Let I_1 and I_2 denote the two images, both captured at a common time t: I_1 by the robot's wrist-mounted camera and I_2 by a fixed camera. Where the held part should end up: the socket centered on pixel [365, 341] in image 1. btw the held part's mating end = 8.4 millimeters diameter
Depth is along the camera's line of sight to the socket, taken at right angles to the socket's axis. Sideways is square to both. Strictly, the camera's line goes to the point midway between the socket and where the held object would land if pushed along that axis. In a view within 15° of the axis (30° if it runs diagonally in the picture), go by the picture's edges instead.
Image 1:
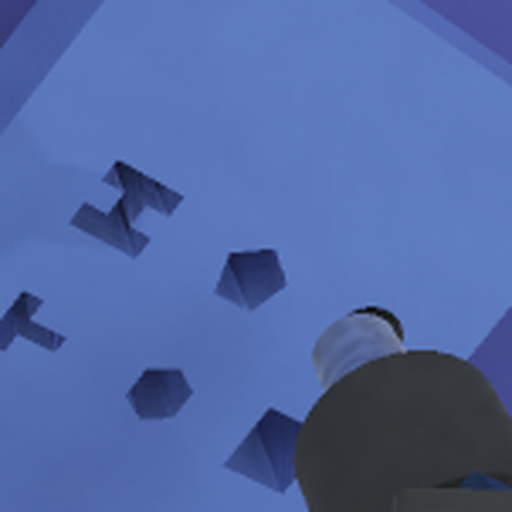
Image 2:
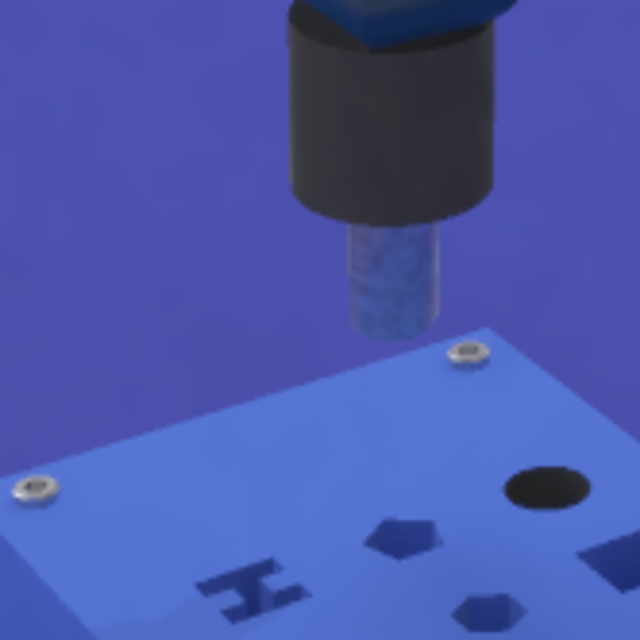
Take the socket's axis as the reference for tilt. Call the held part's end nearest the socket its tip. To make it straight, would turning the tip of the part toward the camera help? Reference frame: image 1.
No

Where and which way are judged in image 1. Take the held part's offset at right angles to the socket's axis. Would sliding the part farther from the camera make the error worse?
No

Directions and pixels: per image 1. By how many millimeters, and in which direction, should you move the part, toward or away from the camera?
15 mm away from the camera

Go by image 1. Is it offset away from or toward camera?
Toward

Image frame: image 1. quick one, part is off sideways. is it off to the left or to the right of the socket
to the left

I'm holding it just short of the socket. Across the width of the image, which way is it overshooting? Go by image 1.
To the left.

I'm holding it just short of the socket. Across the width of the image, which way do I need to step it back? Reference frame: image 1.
To the right.
